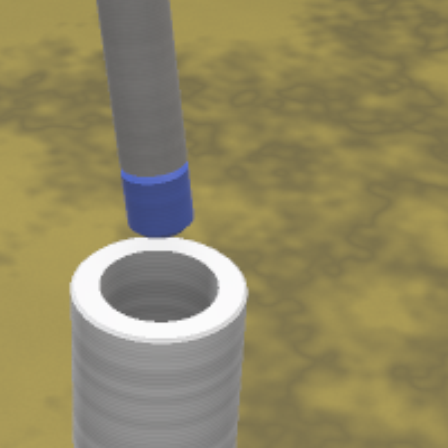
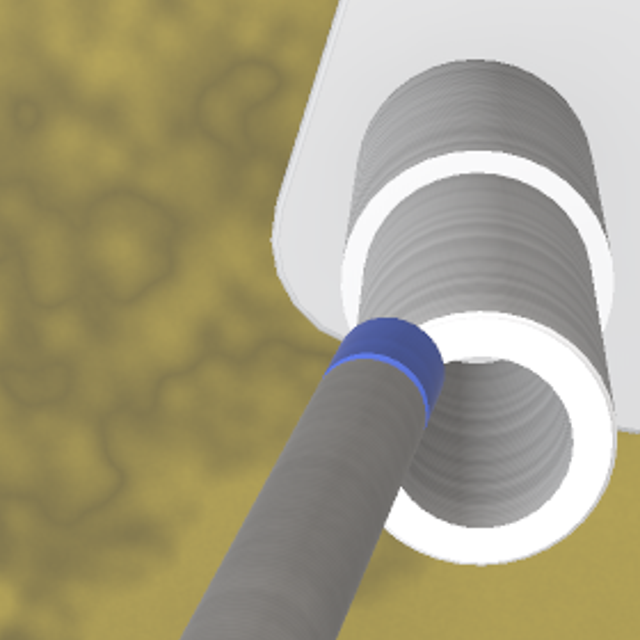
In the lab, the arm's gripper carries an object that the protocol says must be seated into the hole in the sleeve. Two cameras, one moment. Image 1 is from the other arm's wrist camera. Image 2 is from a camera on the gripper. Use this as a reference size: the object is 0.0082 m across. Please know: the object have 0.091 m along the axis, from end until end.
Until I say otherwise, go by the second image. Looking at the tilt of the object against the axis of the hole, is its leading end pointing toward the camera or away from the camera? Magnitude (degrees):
Toward, 2.0 degrees
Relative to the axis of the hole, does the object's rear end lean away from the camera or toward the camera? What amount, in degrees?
Away, 2.0 degrees
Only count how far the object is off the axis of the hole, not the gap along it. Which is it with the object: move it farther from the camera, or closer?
Move it farther from the camera, 7 mm.
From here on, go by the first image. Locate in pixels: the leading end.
[161, 226]
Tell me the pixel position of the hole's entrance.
[159, 285]
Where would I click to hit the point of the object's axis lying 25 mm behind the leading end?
[137, 36]
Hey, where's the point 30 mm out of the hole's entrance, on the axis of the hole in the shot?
[165, 60]
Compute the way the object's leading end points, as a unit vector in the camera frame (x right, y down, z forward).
[0.10, 0.83, 0.55]
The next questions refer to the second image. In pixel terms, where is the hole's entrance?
[480, 444]
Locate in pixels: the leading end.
[392, 364]
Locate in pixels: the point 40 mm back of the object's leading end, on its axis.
[269, 619]
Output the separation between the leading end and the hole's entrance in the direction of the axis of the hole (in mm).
2 mm
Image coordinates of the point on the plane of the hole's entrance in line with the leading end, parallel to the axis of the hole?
[393, 356]
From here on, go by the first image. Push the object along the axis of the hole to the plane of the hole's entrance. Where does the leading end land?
[161, 238]
